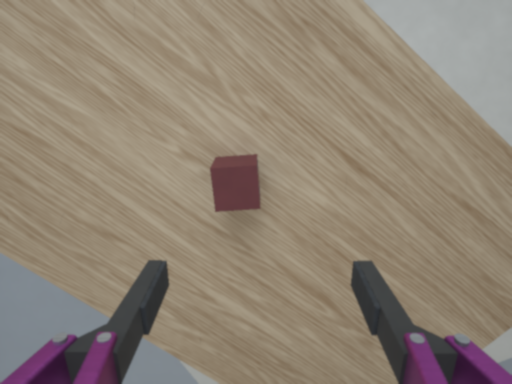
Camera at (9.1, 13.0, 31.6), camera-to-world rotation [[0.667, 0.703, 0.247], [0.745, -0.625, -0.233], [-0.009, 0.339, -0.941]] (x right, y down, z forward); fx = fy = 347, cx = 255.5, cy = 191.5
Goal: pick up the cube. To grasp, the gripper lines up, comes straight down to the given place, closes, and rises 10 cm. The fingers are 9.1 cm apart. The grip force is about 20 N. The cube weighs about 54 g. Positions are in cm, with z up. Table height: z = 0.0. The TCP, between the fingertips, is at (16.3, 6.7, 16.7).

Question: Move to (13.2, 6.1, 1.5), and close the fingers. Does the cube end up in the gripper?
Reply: Yes.
